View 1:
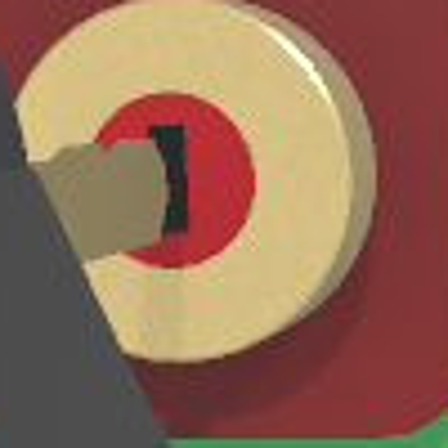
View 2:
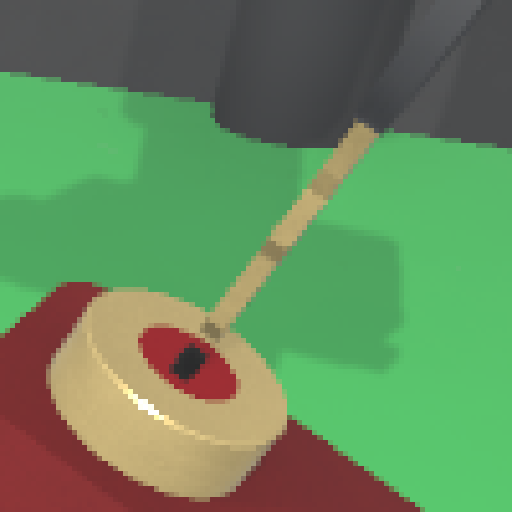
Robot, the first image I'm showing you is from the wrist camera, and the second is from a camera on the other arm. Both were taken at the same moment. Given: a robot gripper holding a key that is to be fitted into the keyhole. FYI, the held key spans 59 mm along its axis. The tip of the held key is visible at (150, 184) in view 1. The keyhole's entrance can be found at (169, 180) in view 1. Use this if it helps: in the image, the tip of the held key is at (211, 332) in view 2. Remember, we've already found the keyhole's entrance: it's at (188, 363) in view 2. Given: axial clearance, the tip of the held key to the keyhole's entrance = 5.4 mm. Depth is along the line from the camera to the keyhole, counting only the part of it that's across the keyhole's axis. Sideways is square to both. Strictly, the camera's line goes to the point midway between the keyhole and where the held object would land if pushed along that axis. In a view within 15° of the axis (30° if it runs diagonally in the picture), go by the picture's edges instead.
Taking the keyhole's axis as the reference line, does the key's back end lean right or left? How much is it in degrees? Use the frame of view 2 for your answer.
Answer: 0 degrees
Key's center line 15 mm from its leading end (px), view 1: (89, 197)
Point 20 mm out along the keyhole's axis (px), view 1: (91, 197)
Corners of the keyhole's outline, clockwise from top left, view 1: (147, 125), (184, 123), (190, 235), (154, 236)
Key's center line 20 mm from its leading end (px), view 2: (308, 206)
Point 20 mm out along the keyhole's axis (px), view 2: (280, 242)
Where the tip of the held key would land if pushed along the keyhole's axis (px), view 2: (188, 362)
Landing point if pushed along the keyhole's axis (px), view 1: (169, 180)
